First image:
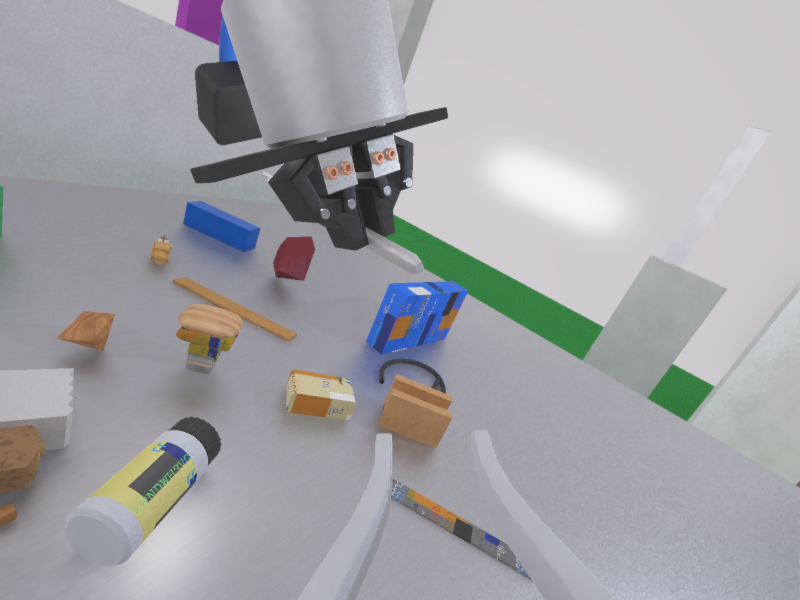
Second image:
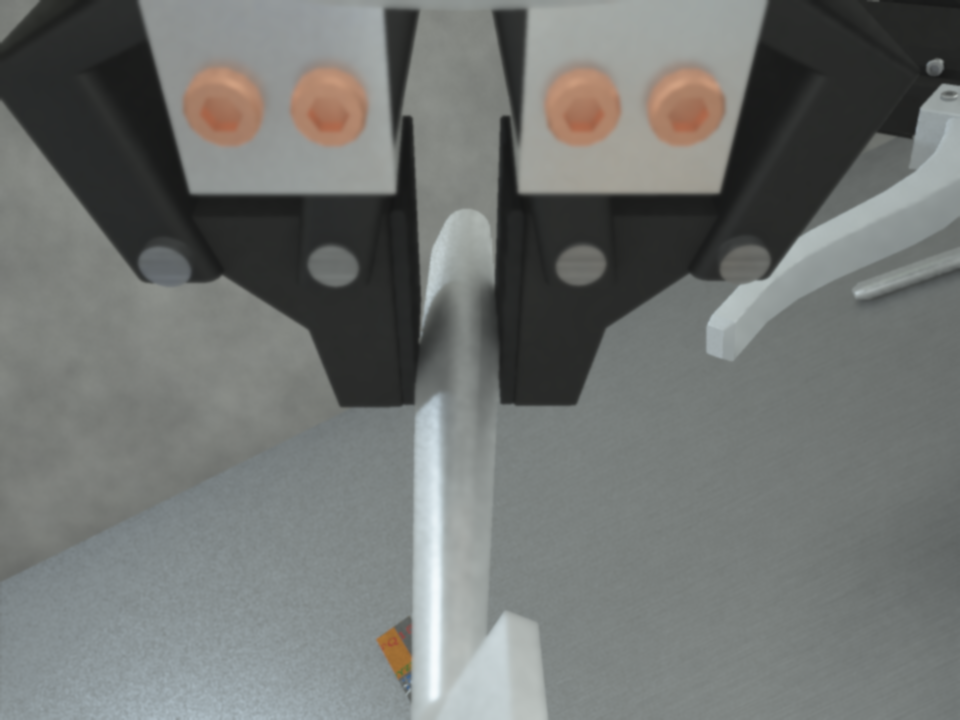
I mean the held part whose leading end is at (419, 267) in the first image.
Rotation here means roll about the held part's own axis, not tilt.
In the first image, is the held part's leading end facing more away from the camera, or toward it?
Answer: toward
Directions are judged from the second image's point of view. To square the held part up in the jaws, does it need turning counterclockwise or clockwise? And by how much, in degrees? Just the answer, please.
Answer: 26.9° counterclockwise
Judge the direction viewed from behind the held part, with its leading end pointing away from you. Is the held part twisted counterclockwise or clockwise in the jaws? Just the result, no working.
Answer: clockwise
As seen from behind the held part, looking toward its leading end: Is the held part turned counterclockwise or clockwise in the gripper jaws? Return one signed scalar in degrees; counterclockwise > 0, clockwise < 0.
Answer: -26.9
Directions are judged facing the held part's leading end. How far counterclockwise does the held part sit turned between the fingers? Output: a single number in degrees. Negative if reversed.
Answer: 26.9
